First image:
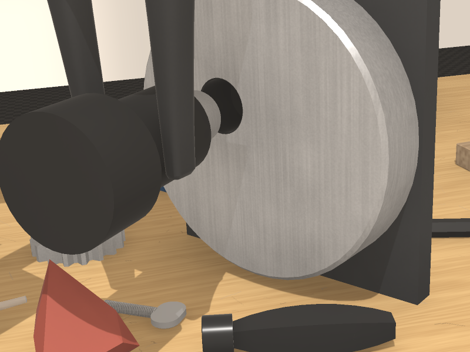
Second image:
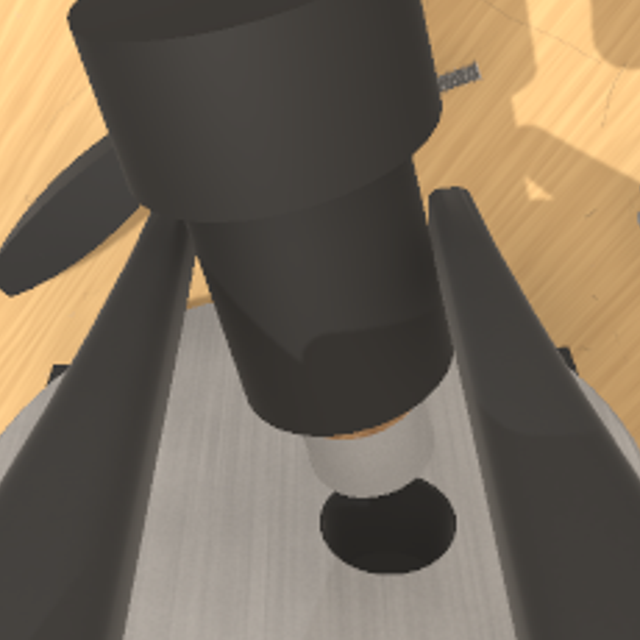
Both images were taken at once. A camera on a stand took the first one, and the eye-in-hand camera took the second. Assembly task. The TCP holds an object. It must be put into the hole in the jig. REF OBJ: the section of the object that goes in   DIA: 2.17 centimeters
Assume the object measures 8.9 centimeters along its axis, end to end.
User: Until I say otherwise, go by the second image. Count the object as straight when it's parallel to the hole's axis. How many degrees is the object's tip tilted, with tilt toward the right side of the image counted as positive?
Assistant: 12°
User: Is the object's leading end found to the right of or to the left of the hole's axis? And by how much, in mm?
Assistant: 2.4 mm left
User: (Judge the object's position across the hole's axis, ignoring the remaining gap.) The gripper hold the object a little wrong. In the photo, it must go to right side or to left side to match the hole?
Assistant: Right side
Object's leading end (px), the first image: (199, 115)
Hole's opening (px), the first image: (220, 106)
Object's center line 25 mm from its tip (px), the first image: (165, 131)
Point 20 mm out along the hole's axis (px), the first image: (188, 116)
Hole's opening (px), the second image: (388, 520)
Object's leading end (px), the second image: (374, 452)
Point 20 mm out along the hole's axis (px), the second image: (387, 435)
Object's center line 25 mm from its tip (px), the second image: (341, 338)
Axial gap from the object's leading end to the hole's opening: 16.2 mm
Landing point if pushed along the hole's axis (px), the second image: (374, 520)
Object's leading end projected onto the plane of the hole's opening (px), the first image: (224, 106)
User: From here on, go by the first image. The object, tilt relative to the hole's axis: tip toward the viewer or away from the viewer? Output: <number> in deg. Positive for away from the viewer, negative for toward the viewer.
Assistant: 11
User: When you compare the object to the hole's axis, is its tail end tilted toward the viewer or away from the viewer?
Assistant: Toward
